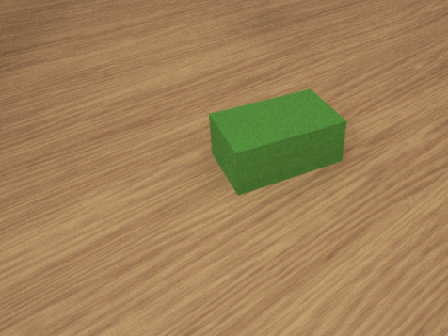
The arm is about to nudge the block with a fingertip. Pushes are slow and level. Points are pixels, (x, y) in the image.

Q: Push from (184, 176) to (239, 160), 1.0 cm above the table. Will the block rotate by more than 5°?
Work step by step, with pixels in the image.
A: In the image, it goes mostly right.
The center of mass is at (277, 138). Projected to the push's height, it's at (276, 149).
The push's line passes through the center of mass.
Pushing right, through the center of mass, slides it with almost no turn.
Answer: No
